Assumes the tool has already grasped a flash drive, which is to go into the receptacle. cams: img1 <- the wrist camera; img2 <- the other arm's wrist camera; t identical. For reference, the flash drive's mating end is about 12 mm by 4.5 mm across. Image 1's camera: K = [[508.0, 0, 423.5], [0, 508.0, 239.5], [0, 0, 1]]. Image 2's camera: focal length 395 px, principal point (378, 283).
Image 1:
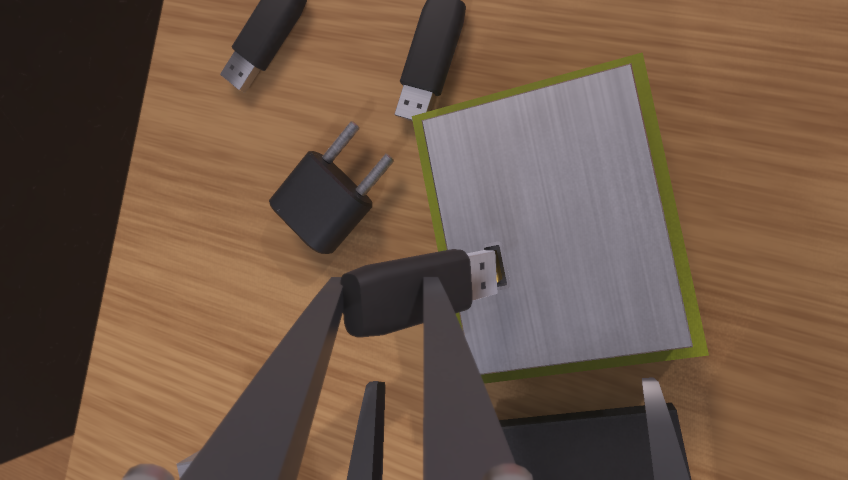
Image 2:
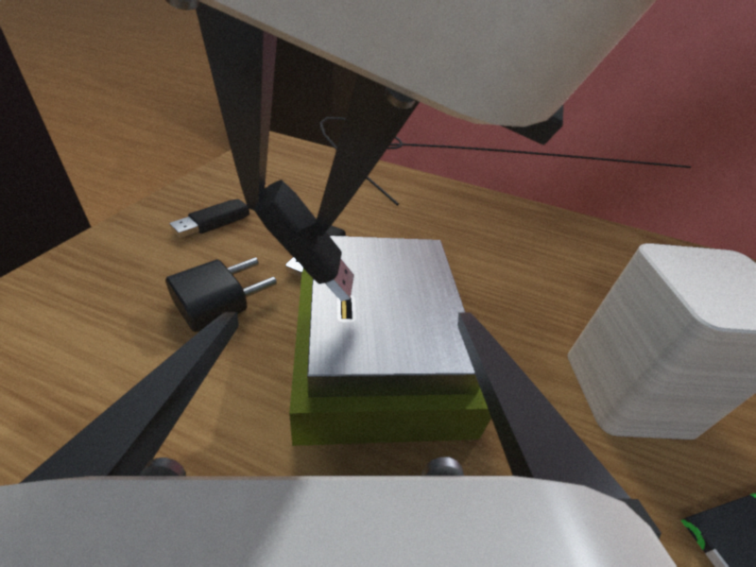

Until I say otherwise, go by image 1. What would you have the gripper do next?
Swing the flash drive's back end 33.5 deg right and 6.7 deg toward the top of the picture, pivoting on its leading end. Twist it 11.0 deg counterclockwise, as seen from its back end. Shift the flash drive 0.9 mm toward the top of the picture. Then slide it straight in.
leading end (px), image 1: (490, 271)
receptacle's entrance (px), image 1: (495, 266)
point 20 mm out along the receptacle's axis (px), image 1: (485, 270)
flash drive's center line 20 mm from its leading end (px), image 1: (437, 284)
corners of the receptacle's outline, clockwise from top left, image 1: (483, 247), (499, 244), (507, 285), (491, 288)
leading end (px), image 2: (347, 288)
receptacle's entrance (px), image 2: (346, 308)
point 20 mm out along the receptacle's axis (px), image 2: (349, 269)
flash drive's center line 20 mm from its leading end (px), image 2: (317, 252)
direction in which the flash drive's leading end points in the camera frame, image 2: [0.48, 0.62, 0.62]
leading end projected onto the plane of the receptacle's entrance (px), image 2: (346, 309)
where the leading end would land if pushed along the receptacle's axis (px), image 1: (496, 269)

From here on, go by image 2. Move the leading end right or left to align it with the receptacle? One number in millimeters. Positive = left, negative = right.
0.1

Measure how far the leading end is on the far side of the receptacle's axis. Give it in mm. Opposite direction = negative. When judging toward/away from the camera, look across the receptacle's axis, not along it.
-0.9
